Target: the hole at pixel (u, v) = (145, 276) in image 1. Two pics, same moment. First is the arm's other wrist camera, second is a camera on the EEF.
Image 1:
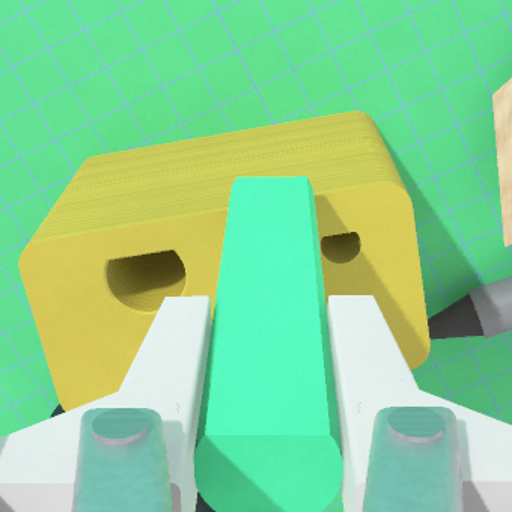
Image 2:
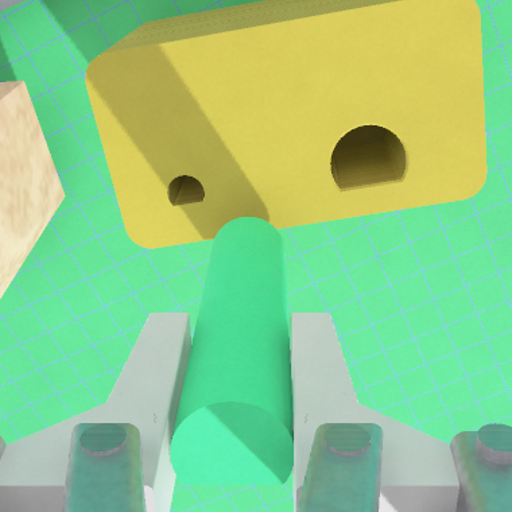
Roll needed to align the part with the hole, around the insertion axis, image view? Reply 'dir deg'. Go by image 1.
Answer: ccw 10
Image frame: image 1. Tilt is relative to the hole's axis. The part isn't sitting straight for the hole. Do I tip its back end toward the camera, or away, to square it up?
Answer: Toward
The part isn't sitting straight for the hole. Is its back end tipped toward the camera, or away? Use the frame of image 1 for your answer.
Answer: Away
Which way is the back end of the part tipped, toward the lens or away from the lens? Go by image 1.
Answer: Away from the lens
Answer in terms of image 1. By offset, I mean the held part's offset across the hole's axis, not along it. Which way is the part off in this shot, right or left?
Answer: It's off to the right.
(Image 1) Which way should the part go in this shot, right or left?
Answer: It should go left.
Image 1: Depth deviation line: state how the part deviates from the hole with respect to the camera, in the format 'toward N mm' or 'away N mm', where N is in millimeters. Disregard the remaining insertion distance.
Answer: toward 19.8 mm
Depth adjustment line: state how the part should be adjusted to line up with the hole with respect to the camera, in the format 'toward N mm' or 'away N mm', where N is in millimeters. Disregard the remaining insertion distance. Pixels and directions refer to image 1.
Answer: away 19.8 mm
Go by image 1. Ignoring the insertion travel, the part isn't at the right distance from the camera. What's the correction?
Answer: Move it farther from the camera.
